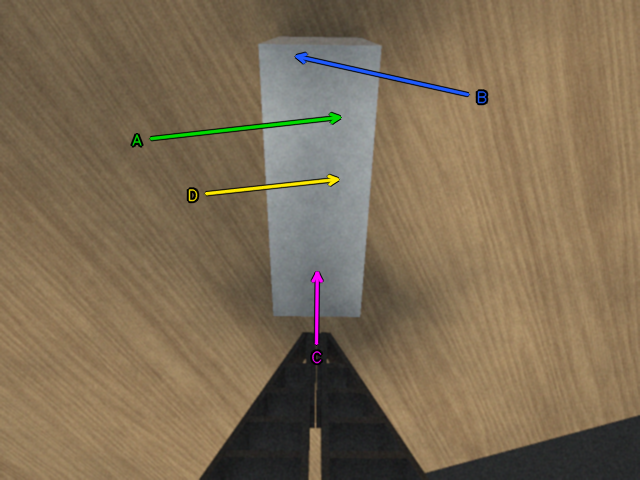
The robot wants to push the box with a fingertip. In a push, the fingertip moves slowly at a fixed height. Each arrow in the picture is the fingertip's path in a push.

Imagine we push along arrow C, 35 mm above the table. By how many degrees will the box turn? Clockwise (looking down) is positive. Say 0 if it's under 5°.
0
